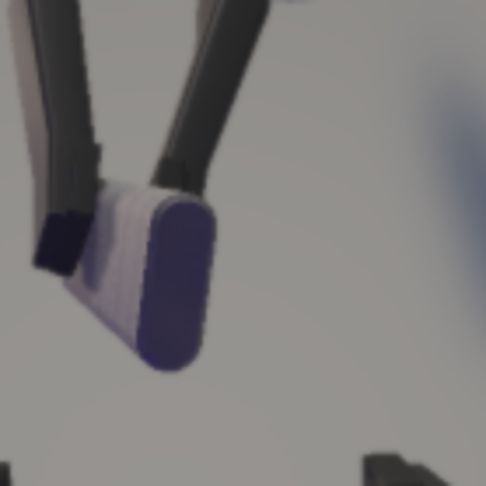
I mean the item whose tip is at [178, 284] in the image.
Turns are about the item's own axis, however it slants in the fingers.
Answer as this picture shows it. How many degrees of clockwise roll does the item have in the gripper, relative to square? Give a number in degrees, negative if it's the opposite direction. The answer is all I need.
-5
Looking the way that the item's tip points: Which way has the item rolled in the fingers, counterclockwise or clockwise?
clockwise
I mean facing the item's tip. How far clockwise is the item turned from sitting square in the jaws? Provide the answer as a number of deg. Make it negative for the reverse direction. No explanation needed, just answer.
-5
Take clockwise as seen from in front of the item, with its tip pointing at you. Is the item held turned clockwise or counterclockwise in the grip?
counterclockwise
